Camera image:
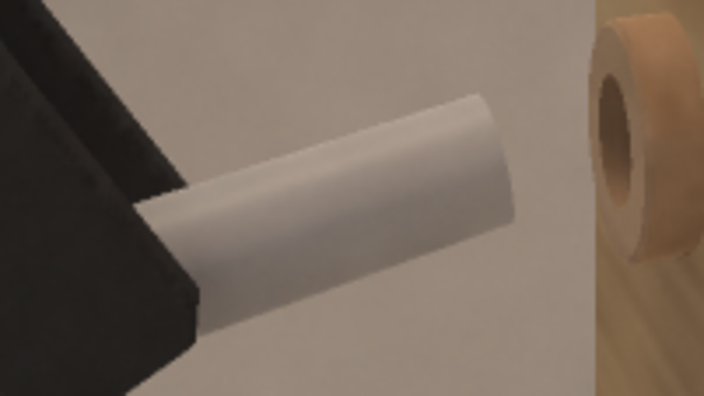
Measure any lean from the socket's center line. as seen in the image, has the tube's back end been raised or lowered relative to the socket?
it's been lowered.
